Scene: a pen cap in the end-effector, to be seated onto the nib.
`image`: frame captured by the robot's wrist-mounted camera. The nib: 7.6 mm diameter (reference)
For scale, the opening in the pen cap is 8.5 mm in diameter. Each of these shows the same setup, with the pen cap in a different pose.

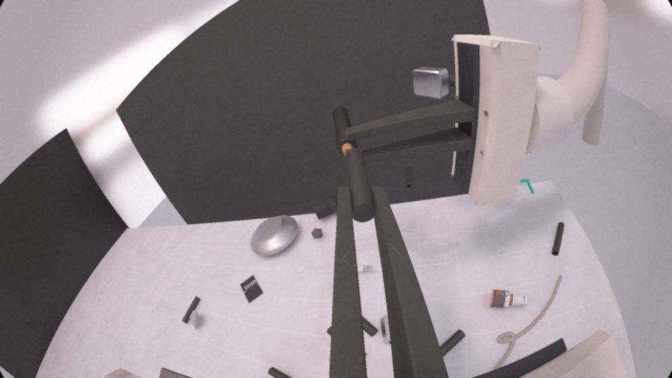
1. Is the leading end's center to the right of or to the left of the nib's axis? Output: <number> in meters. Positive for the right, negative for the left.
0.004
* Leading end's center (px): (354, 155)
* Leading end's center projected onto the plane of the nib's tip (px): (354, 155)
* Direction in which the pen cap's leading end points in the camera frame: [-0.01, -0.60, 0.80]

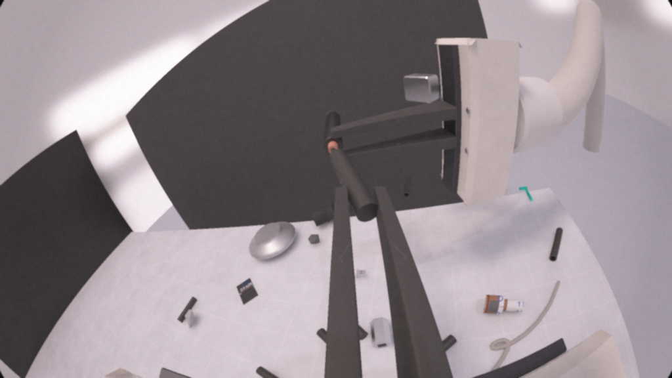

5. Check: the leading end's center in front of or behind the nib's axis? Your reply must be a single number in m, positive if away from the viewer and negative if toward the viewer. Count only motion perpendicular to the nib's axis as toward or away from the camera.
-0.002

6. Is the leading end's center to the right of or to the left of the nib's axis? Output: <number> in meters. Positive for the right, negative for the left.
0.003
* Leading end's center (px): (337, 156)
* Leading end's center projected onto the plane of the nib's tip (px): (337, 149)
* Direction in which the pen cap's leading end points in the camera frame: [-0.25, -0.58, 0.77]

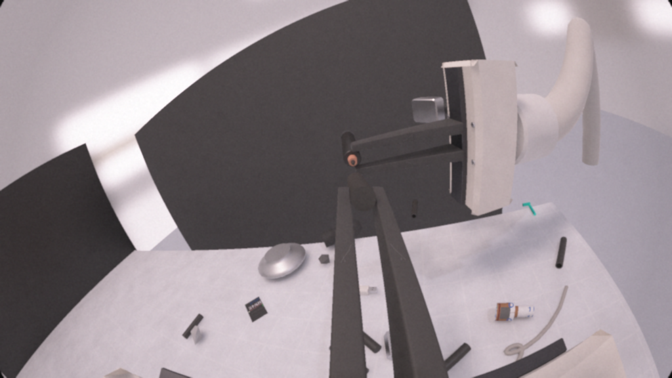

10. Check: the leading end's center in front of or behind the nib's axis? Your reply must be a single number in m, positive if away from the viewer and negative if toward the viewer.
0.005
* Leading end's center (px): (355, 180)
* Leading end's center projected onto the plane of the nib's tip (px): (353, 169)
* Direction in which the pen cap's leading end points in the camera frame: [0.02, -0.18, 0.98]

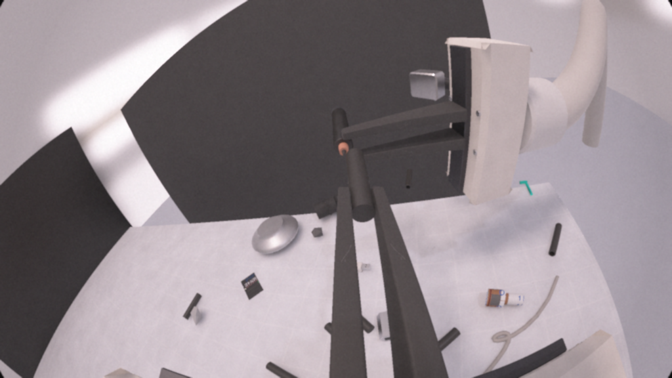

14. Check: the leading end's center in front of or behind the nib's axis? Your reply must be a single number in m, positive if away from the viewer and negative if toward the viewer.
-0.002

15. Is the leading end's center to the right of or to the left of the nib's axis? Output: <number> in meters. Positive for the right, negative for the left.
0.007
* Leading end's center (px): (354, 155)
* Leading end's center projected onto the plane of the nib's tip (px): (353, 150)
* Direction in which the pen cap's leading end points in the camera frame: [-0.01, -0.60, 0.80]

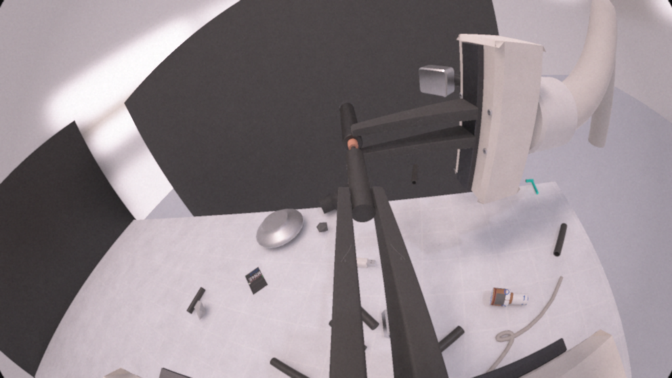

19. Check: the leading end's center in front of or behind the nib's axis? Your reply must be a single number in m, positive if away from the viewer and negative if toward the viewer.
0.000

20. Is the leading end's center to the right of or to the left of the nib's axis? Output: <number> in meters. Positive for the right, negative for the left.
0.000
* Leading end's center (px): (354, 155)
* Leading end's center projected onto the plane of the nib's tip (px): (354, 151)
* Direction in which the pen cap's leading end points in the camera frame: [-0.01, -0.60, 0.80]

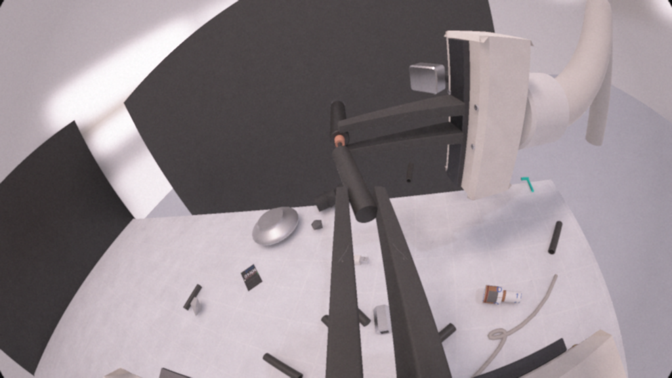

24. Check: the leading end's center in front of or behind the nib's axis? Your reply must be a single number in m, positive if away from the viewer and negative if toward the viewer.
-0.002

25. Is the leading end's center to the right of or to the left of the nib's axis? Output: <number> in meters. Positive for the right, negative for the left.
0.000
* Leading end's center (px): (340, 153)
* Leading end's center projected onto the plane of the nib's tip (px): (340, 145)
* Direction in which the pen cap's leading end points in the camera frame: [-0.21, -0.64, 0.74]

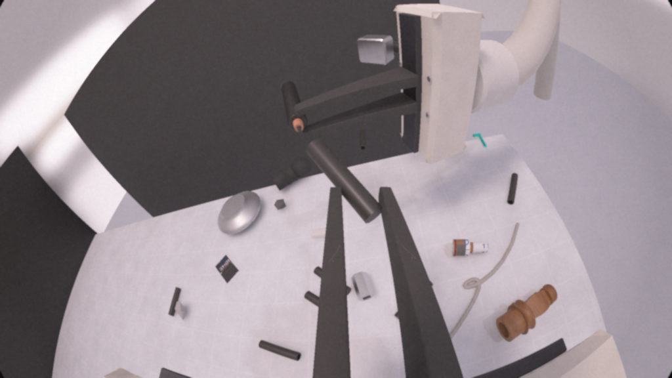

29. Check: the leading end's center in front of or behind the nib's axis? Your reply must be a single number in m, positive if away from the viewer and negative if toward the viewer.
-0.003

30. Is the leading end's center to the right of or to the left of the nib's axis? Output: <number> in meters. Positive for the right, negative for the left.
0.006
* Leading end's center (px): (314, 146)
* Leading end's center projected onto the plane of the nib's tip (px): (307, 124)
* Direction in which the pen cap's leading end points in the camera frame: [-0.58, -0.70, 0.42]

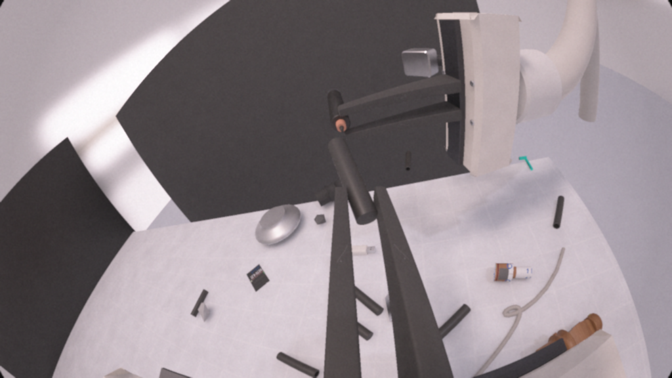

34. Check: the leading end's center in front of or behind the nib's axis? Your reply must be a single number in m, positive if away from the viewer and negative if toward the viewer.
0.000

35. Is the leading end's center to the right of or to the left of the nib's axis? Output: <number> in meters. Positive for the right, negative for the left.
-0.006
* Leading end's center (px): (336, 144)
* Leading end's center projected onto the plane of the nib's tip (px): (334, 132)
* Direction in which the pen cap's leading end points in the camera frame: [-0.27, -0.76, 0.59]
